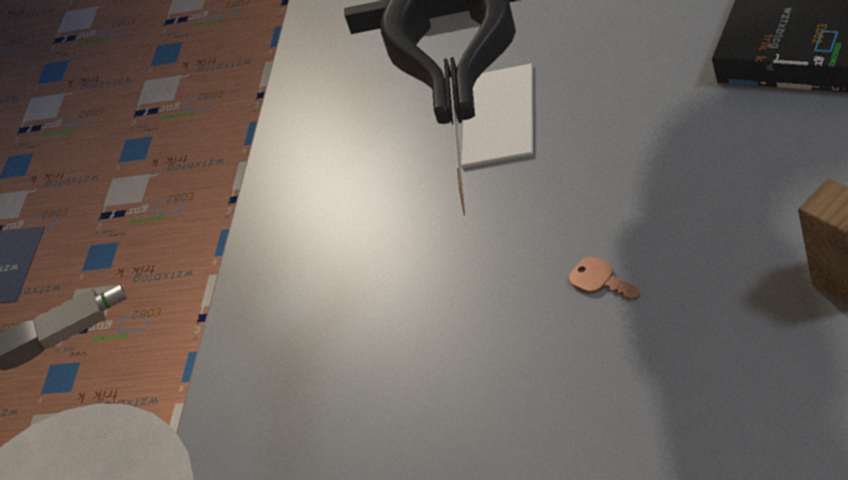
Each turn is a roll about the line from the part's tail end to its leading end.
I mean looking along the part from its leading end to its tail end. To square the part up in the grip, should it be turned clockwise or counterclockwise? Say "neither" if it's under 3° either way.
counterclockwise
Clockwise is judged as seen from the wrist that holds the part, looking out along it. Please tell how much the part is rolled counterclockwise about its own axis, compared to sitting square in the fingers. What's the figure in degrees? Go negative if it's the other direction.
5
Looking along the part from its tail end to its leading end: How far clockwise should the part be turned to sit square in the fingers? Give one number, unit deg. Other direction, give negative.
5
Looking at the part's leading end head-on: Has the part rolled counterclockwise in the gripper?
no
